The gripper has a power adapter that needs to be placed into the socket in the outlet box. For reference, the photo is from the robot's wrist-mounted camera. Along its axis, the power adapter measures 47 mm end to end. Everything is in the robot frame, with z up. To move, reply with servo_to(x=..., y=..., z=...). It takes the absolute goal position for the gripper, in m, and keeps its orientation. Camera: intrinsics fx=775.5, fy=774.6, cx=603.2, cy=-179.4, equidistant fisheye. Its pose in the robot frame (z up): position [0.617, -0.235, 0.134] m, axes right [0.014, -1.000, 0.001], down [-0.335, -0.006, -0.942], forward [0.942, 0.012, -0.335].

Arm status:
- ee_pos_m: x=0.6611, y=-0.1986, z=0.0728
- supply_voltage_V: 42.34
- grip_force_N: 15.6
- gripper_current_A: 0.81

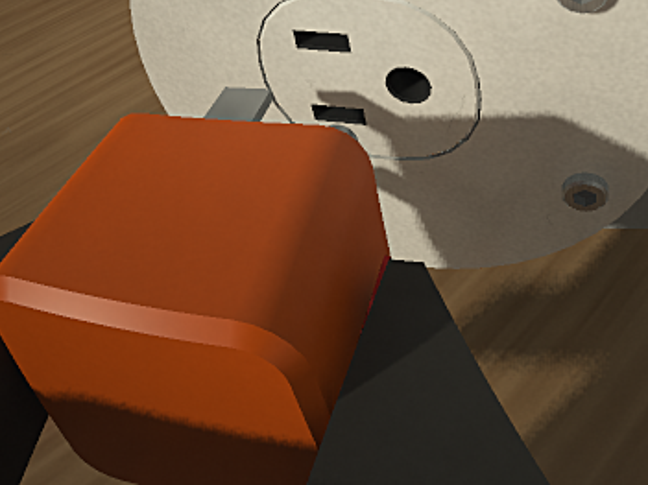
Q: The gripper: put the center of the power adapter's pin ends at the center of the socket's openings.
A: servo_to(x=0.6711, y=-0.2055, z=0.0746)

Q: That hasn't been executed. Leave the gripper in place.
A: servo_to(x=0.6611, y=-0.1986, z=0.0728)
